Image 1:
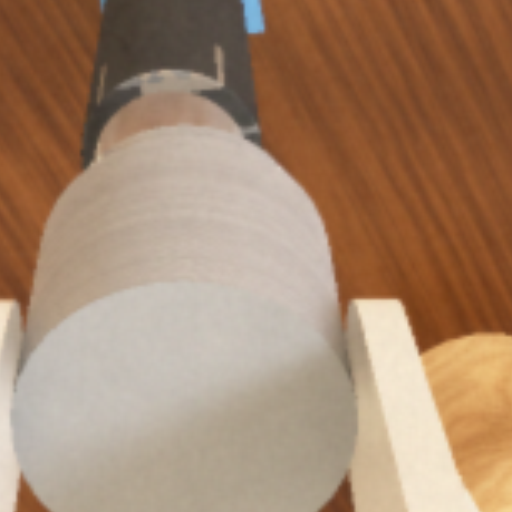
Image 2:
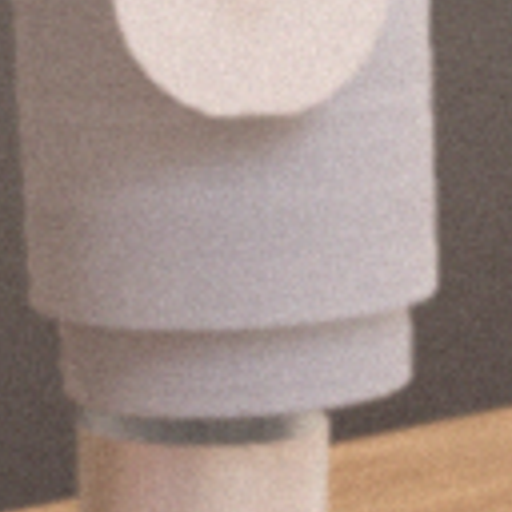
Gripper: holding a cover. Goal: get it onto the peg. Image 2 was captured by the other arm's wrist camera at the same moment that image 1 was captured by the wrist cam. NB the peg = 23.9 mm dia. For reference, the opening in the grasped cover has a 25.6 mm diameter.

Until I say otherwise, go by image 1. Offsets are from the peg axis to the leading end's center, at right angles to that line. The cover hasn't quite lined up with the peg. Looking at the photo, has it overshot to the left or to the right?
It has overshot to the right.
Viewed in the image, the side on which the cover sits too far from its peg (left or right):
Right
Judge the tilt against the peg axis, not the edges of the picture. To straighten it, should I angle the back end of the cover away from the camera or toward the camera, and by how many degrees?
Toward the camera, 3 degrees
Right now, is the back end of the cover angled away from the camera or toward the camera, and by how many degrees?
Away from the camera, 3 degrees
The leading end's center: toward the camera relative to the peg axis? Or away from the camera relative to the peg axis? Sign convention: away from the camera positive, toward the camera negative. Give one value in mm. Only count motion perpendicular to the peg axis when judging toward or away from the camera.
-3.2
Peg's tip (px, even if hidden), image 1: [170, 243]
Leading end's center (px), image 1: [184, 230]
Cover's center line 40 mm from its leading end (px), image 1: [184, 420]
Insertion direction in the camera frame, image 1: [0.00, -0.33, 0.95]
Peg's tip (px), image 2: [202, 398]
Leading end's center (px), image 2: [237, 382]
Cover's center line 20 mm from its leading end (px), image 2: [228, 173]
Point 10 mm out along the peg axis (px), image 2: [203, 296]
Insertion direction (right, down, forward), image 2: [-0.01, 0.98, 0.18]
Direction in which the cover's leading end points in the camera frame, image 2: [0.04, 0.98, 0.18]
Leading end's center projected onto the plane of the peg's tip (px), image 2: [237, 403]
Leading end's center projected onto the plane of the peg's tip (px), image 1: [184, 223]
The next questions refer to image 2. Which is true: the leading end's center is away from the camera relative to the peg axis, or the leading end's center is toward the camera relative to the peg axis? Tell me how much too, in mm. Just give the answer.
Toward, 1.8 mm
